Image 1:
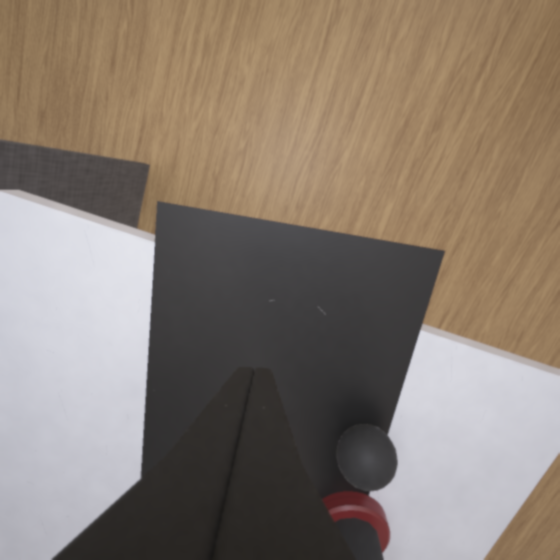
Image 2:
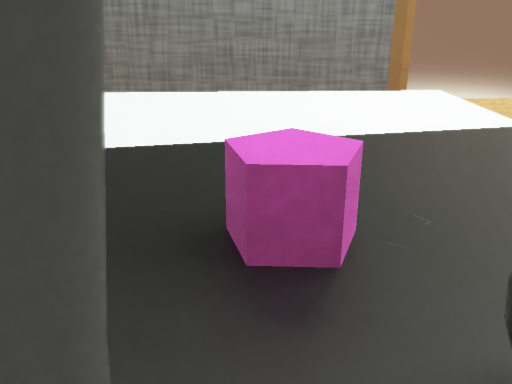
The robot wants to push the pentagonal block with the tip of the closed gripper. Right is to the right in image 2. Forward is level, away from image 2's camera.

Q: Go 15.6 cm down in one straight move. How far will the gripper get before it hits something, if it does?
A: All the way
